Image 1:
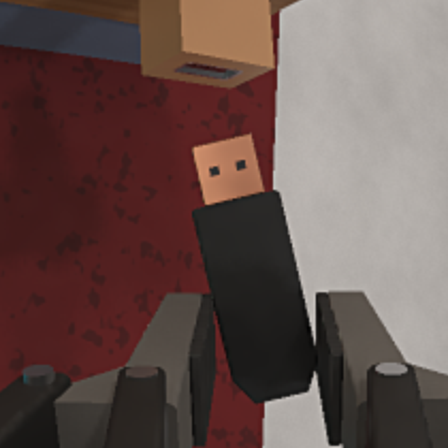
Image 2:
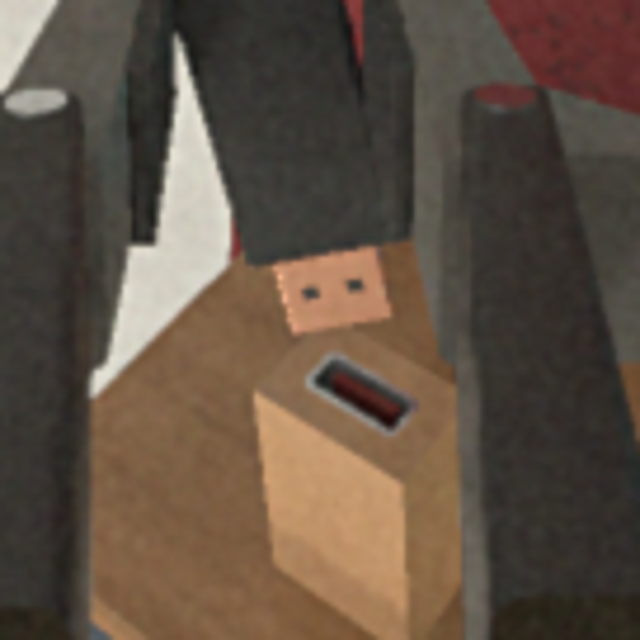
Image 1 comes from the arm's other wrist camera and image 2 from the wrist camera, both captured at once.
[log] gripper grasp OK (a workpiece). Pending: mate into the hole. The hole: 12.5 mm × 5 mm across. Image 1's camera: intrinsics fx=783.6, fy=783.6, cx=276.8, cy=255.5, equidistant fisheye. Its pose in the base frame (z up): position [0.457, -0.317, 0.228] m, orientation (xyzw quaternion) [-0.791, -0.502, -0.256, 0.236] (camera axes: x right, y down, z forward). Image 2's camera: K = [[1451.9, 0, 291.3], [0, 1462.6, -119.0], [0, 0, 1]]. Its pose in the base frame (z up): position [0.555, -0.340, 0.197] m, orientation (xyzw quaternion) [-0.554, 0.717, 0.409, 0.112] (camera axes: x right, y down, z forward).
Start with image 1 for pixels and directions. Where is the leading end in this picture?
(221, 141)
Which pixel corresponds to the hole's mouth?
(208, 71)
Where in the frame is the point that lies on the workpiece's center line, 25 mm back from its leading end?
(250, 263)
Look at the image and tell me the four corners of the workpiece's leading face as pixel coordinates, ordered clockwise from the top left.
(191, 147), (251, 133), (250, 135), (192, 149)
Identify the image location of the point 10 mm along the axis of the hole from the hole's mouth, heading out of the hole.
(211, 118)
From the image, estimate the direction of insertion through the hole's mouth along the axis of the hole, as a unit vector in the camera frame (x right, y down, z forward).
[-0.08, -0.99, 0.09]
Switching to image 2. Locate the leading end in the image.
(342, 313)
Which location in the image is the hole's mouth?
(361, 393)
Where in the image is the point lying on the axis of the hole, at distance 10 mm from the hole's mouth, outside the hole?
(358, 339)
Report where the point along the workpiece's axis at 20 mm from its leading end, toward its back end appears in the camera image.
(306, 178)
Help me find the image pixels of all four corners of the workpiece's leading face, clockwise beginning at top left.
(293, 309), (390, 291), (393, 318), (293, 335)
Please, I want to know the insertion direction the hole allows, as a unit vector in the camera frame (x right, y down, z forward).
[0.06, 0.84, 0.54]
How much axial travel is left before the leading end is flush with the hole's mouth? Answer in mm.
15.0 mm
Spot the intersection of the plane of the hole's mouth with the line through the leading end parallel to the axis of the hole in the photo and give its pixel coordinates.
(347, 395)
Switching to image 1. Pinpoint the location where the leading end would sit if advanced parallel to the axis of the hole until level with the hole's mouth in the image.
(216, 70)
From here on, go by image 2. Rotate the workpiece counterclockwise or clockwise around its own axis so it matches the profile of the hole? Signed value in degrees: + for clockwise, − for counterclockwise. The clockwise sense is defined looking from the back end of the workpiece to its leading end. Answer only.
39
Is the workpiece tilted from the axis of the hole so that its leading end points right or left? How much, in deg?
9 degrees right
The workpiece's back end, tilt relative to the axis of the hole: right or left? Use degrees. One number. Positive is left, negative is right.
9
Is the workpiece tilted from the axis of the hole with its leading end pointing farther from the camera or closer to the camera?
Closer
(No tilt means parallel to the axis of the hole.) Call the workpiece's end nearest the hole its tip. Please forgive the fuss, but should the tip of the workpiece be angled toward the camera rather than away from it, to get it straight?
No
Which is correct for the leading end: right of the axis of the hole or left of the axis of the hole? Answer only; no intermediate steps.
Left
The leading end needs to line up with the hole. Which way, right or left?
Right
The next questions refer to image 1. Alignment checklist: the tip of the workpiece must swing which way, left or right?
right
